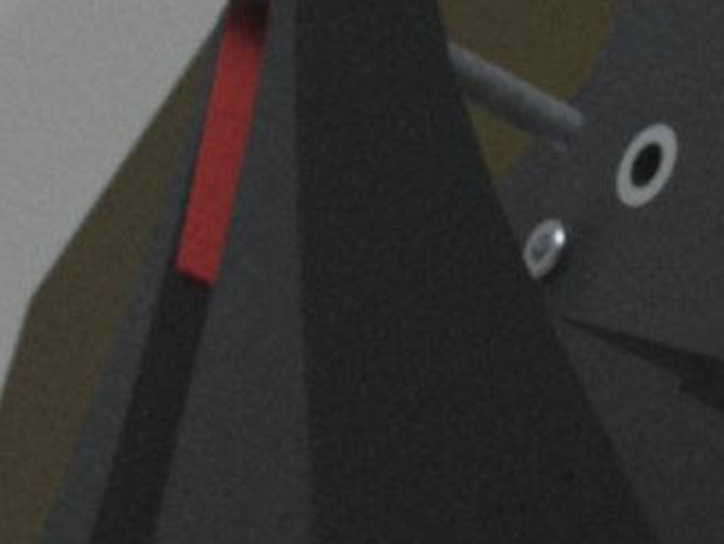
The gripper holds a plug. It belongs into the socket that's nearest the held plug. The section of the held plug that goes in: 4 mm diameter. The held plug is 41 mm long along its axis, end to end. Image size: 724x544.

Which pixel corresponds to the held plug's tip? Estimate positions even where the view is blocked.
(573, 133)
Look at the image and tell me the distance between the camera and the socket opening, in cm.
11.6 cm
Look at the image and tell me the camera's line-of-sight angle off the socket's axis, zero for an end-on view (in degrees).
58°
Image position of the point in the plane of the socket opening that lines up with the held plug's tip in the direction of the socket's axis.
(626, 161)
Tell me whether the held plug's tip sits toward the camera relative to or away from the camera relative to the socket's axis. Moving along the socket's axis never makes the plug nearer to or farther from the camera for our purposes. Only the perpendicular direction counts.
away
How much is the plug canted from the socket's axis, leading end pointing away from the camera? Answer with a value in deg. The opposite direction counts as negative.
0
